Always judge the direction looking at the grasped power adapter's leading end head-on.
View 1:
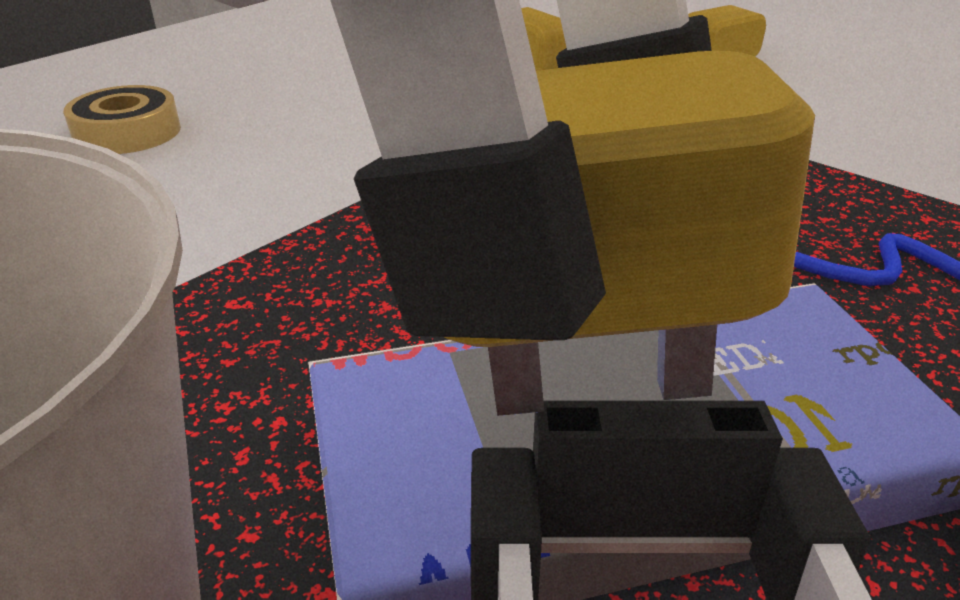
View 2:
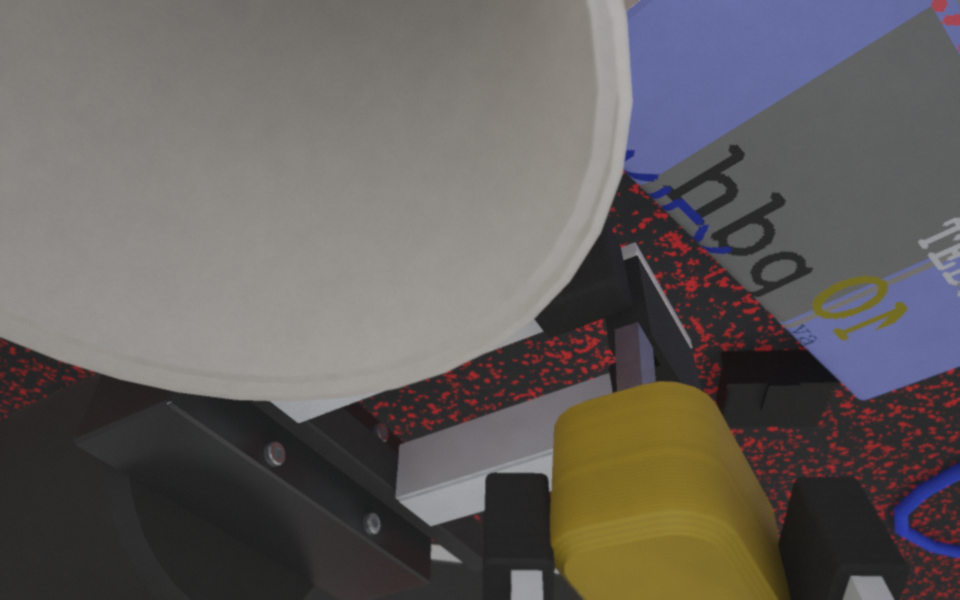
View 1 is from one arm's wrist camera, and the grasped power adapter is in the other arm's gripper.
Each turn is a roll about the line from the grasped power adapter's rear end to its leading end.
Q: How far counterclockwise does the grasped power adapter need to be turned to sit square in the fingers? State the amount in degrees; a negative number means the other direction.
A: 29.3
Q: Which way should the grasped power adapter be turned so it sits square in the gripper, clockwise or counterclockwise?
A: Counterclockwise
